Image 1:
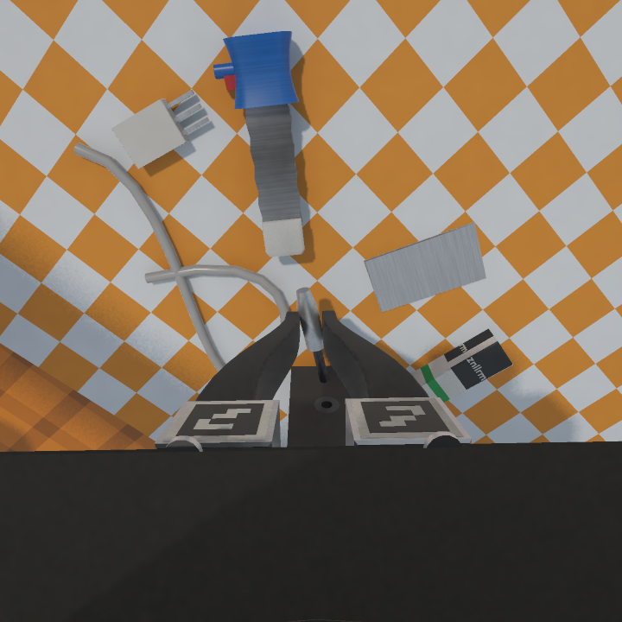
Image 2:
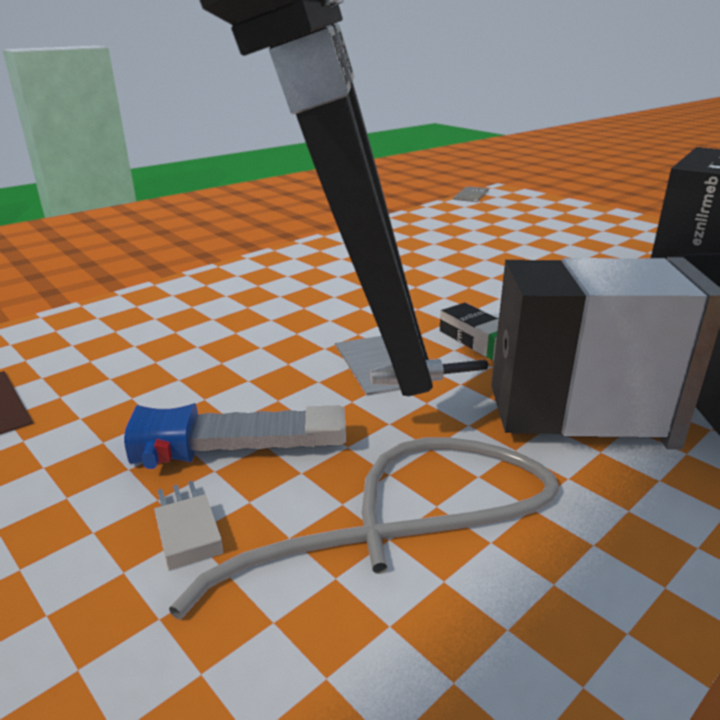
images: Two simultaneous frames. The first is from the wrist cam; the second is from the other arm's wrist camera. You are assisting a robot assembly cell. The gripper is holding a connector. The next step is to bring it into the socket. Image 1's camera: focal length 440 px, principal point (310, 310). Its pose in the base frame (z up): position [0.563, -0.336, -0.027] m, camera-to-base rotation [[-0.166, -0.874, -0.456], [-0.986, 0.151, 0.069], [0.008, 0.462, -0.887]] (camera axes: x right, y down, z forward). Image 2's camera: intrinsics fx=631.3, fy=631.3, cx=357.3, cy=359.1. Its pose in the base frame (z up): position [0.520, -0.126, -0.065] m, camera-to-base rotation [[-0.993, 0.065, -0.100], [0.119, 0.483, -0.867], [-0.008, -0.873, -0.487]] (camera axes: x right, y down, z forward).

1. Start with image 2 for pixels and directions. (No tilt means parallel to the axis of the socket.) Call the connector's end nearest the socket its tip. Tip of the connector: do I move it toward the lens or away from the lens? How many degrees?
Toward the lens, 9°

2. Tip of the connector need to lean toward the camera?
Yes

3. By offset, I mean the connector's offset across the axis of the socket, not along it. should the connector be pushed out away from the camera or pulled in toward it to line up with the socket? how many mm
pulled in toward the camera, 3.6 mm

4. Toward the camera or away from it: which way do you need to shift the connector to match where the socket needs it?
Toward

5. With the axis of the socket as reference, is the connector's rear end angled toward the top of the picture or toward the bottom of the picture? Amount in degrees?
6 degrees down

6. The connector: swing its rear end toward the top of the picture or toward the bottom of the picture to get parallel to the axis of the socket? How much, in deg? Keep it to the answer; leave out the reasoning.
6 degrees up
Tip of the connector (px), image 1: (324, 381)
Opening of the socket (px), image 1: (326, 404)
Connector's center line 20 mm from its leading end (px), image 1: (315, 342)
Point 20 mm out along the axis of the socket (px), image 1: (326, 365)
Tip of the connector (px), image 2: (487, 364)
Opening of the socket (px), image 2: (505, 343)
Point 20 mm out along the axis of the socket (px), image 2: (451, 343)
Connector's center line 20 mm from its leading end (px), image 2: (435, 369)
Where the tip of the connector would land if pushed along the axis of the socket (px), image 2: (503, 364)
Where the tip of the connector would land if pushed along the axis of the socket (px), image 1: (324, 392)
